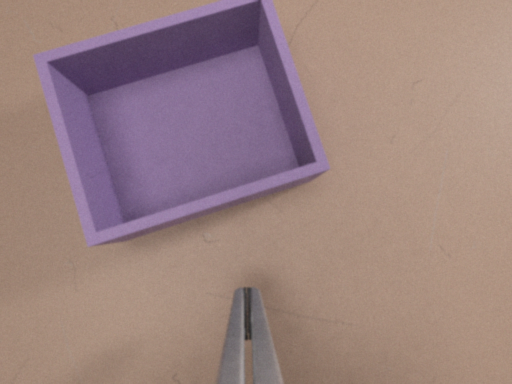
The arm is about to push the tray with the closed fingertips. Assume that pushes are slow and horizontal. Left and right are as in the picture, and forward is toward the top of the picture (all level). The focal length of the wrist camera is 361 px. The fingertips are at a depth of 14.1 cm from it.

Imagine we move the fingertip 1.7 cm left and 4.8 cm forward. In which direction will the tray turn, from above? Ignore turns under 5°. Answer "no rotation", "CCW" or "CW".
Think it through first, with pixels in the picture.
The push goes from [246, 290] to [203, 168].
In the picture, it goes mostly up.
The center of mass is at [191, 128]. Projected to the push's height, it's at [187, 122].
The push's line passes through the center of mass.
Pushing up, through the center of mass, slides it with almost no turn.
Answer: no rotation

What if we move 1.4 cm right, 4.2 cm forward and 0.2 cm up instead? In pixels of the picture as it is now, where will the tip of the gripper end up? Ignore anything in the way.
[281, 181]

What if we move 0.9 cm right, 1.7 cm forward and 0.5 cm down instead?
[268, 244]

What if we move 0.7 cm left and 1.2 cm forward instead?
[229, 260]
